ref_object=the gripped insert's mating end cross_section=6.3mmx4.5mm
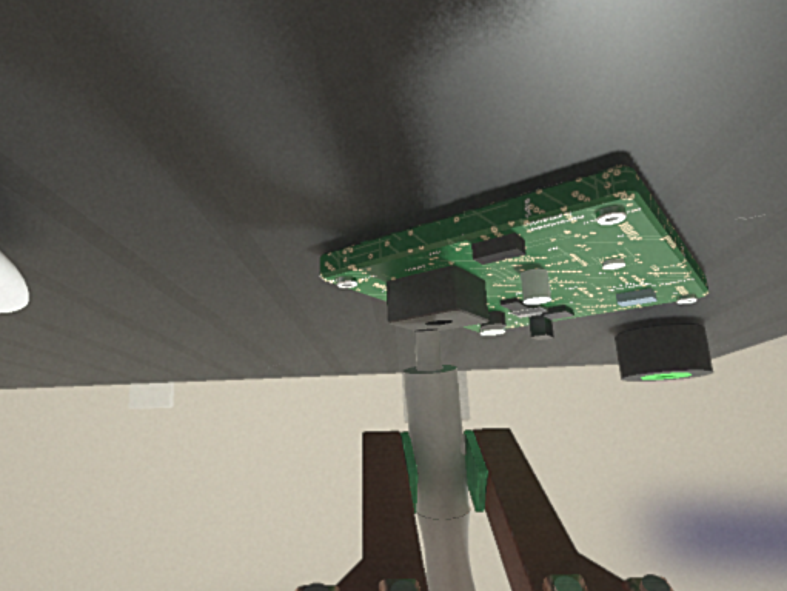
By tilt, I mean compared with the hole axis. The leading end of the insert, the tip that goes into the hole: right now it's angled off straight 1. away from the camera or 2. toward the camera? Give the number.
2

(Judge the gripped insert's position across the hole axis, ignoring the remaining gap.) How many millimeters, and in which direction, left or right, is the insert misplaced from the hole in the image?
3.2 mm, left
